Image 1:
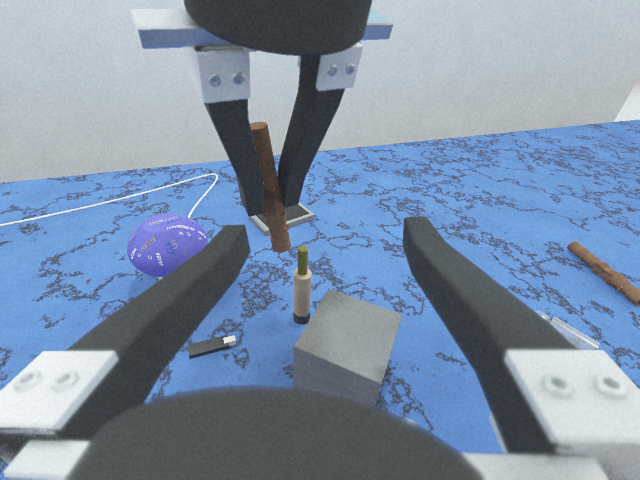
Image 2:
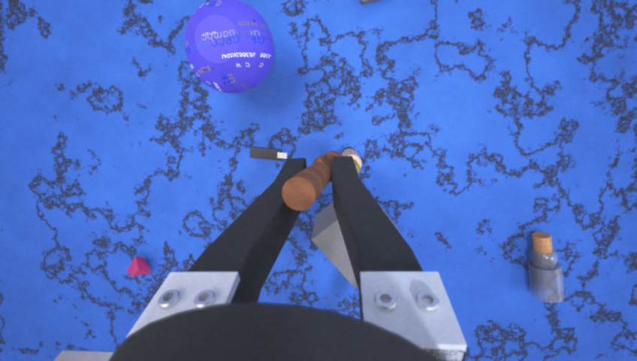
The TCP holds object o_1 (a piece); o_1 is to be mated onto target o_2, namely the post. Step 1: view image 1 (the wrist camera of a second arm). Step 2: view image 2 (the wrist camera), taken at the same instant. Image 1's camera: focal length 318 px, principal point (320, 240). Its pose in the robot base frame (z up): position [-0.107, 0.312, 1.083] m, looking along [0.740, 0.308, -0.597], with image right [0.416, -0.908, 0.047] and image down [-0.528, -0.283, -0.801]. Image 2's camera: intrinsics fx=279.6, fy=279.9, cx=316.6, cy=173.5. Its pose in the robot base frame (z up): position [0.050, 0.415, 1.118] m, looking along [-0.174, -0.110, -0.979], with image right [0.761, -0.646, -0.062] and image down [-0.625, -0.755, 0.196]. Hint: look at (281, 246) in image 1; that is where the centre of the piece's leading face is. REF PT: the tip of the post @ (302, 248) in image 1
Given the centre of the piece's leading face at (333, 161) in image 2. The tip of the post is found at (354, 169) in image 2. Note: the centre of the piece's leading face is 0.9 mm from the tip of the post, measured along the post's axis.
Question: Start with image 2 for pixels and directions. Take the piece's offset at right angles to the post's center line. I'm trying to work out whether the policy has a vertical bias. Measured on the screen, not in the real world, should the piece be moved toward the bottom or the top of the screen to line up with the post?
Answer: Bottom

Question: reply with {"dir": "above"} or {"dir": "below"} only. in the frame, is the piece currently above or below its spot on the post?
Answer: {"dir": "above"}

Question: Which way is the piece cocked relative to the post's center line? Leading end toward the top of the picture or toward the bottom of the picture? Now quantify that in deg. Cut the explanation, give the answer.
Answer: 1 degree down

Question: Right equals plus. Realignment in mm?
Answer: 13 mm

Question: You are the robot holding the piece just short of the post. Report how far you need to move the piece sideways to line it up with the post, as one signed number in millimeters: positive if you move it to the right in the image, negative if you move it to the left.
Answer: +13 mm

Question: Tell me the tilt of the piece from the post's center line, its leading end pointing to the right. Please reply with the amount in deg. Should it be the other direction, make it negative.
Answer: +8
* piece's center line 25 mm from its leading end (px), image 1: (275, 215)
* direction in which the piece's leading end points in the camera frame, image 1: [0.08, 0.77, 0.63]
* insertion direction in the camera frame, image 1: [-0.05, 0.80, 0.60]
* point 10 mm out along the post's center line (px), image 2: (355, 173)
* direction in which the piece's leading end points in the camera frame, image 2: [0.20, -0.18, 0.96]
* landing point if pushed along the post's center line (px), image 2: (333, 160)
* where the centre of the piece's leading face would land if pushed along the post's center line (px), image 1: (281, 248)
